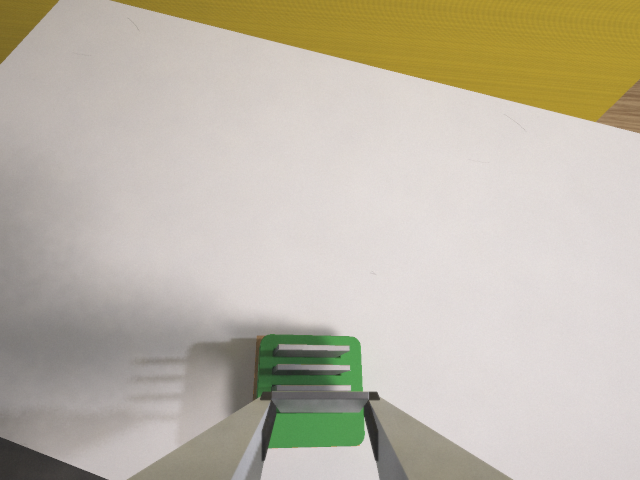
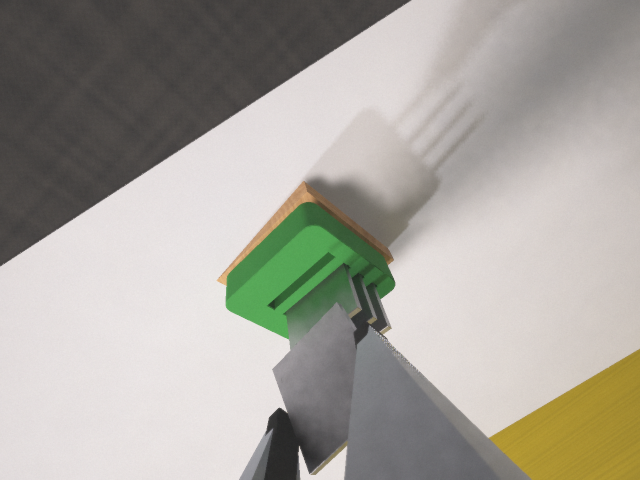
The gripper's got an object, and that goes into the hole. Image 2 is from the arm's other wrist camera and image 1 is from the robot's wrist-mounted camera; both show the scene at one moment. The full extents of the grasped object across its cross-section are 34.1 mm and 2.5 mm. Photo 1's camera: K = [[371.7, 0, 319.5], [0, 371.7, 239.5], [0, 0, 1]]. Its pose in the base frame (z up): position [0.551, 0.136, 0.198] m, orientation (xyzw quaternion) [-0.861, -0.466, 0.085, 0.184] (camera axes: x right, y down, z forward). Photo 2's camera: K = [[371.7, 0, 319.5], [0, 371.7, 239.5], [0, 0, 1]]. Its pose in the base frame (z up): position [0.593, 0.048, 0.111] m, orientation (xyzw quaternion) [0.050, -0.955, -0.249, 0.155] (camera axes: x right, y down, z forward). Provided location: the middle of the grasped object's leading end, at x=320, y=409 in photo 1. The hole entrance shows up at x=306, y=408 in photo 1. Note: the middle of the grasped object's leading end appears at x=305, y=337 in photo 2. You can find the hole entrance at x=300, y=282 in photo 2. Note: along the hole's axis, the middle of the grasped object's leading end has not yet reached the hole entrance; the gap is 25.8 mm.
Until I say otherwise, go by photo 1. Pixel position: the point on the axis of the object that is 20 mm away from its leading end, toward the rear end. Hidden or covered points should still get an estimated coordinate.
x=320, y=402
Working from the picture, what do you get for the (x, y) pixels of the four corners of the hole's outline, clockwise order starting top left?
x=271, y=404, x=341, y=403, x=341, y=412, x=270, y=413
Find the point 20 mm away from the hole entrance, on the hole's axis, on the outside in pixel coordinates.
x=313, y=409
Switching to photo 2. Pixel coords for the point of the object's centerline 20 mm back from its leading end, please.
x=328, y=385
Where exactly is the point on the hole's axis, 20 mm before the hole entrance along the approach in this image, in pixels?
x=307, y=321
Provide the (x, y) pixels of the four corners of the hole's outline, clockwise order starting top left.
x=267, y=305, x=328, y=252, x=335, y=257, x=275, y=309
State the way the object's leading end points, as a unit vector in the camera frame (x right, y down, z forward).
[-0.38, -0.54, 0.75]
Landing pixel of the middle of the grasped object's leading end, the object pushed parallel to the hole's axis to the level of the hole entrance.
x=297, y=285
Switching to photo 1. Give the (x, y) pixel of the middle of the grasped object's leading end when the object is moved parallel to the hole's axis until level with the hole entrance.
x=310, y=408
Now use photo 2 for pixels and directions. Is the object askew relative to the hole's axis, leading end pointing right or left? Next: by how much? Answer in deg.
13° left
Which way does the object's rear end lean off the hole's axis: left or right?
Right
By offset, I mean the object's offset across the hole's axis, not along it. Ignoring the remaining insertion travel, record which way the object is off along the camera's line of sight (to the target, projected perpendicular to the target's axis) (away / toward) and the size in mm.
Away, 1.2 mm
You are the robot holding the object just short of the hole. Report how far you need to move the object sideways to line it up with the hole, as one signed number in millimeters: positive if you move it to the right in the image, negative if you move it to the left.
+1.4 mm
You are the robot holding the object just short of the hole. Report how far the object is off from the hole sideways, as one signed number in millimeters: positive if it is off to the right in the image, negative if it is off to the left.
-1.4 mm
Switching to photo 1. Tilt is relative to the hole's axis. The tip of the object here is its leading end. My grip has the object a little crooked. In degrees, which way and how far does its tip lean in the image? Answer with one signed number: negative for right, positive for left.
-11°
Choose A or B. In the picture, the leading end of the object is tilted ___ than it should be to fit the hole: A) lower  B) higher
A
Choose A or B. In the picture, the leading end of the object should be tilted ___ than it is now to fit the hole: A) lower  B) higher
B
